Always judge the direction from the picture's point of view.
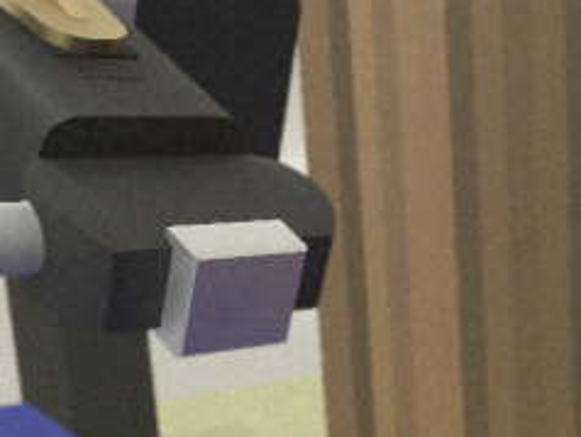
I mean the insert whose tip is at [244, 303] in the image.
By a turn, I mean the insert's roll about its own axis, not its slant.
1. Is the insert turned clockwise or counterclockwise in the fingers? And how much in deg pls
0°
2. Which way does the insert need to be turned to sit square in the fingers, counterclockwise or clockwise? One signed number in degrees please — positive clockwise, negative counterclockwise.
0
